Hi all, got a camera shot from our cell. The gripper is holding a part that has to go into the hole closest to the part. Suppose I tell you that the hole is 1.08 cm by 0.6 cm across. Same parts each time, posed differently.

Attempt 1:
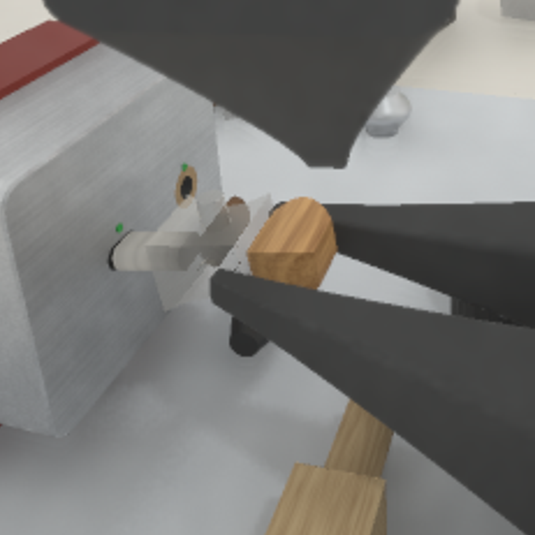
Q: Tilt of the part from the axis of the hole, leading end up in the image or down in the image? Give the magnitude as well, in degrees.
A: Down, 8.4°

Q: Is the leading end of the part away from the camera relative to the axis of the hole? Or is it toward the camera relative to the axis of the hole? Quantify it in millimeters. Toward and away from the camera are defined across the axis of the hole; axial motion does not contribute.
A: 0.0 mm

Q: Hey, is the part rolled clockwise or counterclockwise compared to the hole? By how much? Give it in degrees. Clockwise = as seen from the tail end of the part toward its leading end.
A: 0.0°
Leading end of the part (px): x=125, y=250
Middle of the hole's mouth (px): x=122, y=250
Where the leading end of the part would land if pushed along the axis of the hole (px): x=122, y=250

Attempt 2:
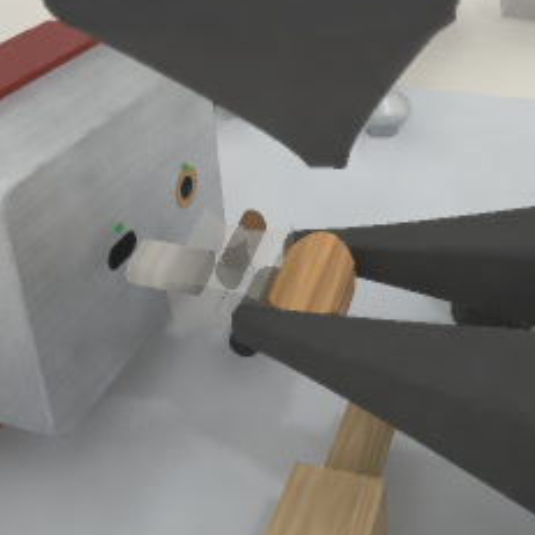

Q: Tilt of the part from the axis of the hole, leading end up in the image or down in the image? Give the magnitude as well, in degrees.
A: Up, 0.2°

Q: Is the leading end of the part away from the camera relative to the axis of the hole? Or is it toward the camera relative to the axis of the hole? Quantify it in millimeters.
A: Toward, 2.7 mm

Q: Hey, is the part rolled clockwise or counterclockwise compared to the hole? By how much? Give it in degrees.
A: Counterclockwise, 12.9°
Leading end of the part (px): x=138, y=260
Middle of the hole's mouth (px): x=122, y=250
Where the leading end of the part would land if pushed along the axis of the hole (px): x=114, y=256

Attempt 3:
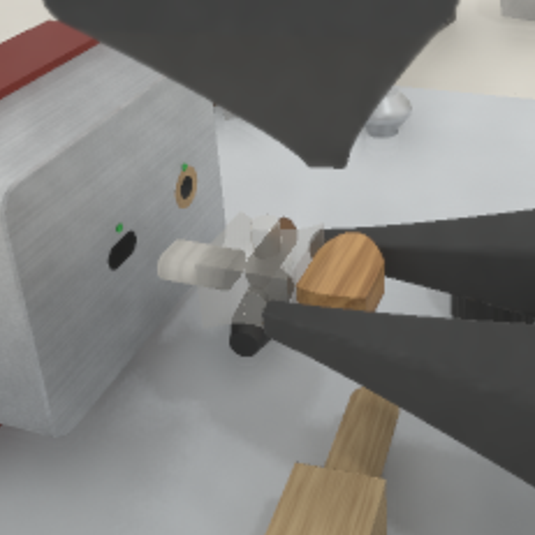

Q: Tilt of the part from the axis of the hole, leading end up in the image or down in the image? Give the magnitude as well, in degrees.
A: 0.0°

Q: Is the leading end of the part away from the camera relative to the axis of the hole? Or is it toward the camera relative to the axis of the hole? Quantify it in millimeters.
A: 0.0 mm

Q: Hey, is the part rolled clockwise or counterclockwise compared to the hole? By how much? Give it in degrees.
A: 0.0°
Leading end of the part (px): x=169, y=258
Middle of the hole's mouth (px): x=122, y=250
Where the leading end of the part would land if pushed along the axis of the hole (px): x=122, y=250

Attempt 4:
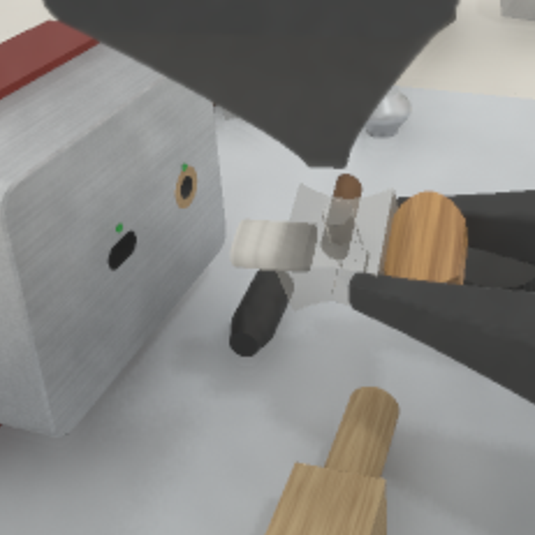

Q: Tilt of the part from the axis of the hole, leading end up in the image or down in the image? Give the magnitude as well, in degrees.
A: Down, 5.2°

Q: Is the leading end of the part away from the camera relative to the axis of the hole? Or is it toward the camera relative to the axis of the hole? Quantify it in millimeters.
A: Toward, 4.6 mm

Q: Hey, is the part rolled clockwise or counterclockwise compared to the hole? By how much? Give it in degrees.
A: Counterclockwise, 23.5°
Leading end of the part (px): x=238, y=242
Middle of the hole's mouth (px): x=122, y=250
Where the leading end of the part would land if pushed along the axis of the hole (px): x=117, y=222
